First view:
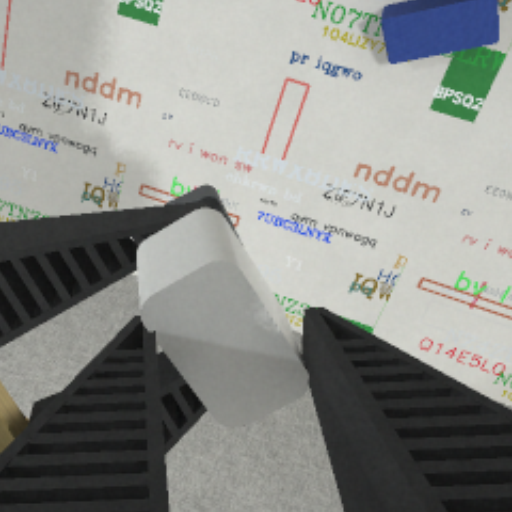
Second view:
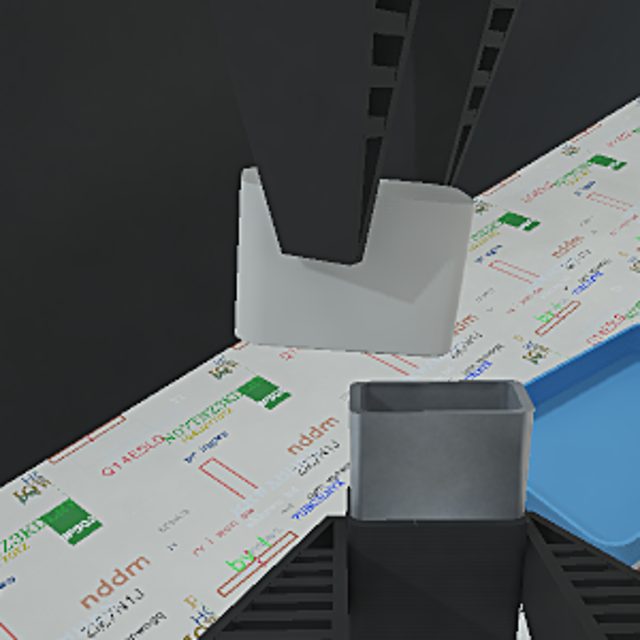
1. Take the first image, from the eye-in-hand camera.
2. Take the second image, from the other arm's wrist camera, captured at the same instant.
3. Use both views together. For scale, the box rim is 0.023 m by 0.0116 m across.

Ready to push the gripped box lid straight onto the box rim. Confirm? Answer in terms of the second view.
Not yet. Swing the gripped box lid's rear end 6.8° left, pivoting on its leading end. Twist it 5.7° clockwise, as seen from its rear end. Shift the gripped box lid 12.5 mm right and 2.1 mm to the near side. Then slide it straight on.

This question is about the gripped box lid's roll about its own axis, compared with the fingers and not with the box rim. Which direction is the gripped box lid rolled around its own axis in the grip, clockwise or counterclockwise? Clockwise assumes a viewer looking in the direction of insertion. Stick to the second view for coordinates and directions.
Counterclockwise
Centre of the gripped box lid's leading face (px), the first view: (212, 288)
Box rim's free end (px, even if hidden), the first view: (226, 335)
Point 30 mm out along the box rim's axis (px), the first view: (244, 428)
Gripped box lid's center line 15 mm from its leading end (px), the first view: (225, 338)
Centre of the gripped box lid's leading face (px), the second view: (341, 332)
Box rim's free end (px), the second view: (438, 396)
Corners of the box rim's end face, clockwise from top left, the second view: (350, 381), (520, 379), (536, 412), (348, 414)
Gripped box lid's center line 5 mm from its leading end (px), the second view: (345, 293)
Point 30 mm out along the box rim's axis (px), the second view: (447, 144)
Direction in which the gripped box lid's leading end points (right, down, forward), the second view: [-0.10, 0.88, 0.47]
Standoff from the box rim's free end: 7.8 mm
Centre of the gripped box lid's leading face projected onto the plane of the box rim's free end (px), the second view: (342, 390)
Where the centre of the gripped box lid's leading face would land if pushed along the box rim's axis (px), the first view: (209, 270)

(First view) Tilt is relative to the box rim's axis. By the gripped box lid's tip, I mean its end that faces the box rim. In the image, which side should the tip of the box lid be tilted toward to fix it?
Right

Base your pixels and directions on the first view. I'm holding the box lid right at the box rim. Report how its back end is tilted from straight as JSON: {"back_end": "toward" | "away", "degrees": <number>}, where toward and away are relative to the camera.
{"back_end": "away", "degrees": 6.6}

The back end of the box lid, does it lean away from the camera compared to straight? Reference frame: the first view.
Yes
